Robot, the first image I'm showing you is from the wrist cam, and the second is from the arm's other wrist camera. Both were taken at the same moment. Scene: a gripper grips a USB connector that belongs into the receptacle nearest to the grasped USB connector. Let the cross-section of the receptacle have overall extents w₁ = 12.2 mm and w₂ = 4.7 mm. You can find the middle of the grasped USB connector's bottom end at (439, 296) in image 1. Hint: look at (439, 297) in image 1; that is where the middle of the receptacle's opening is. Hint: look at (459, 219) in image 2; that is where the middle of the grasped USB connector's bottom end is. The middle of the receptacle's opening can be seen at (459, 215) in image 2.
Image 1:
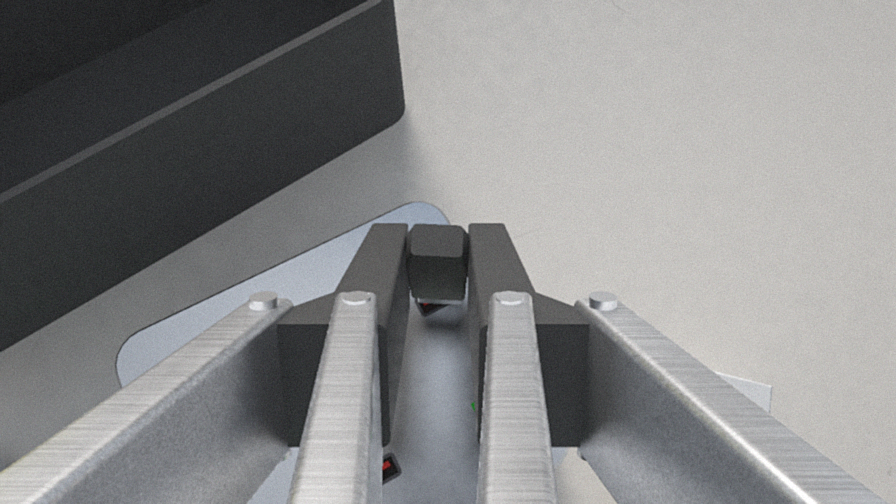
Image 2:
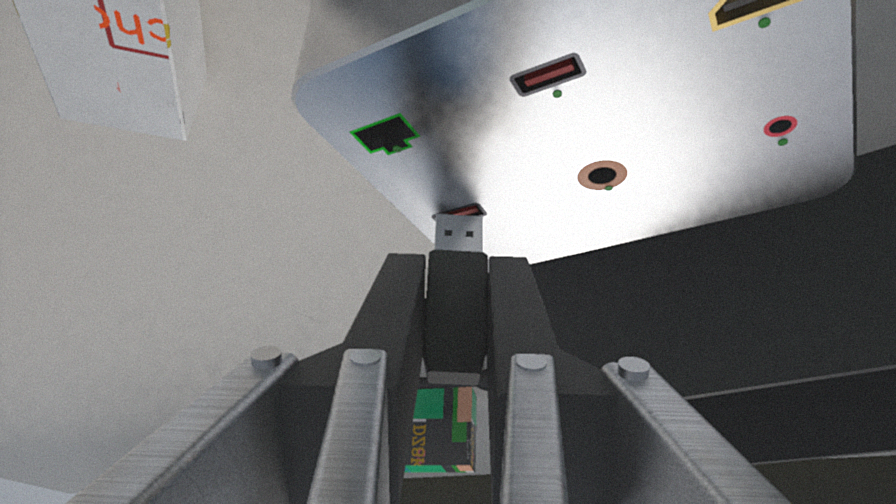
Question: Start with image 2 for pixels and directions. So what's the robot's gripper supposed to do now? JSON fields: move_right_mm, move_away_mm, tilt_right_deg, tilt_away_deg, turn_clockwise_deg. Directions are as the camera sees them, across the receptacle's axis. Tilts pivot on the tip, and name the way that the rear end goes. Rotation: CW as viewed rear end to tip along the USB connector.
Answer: {"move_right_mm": 0.0, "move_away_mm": 0.0, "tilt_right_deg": 0, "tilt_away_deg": 0, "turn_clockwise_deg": -31}
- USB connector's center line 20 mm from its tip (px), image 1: (438, 273)
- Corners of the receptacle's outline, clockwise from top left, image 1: (416, 300), (454, 281), (462, 294), (424, 314)
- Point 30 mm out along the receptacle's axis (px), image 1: (438, 261)
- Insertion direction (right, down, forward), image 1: [0.00, 0.36, 0.93]
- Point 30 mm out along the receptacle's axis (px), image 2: (455, 321)
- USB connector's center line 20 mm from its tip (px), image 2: (456, 288)
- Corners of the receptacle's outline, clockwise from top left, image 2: (434, 216), (476, 204), (484, 214), (443, 225)
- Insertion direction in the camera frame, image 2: [0.04, -0.86, 0.51]
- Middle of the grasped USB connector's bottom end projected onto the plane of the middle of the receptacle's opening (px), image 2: (459, 215)
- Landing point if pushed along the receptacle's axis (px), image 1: (439, 297)
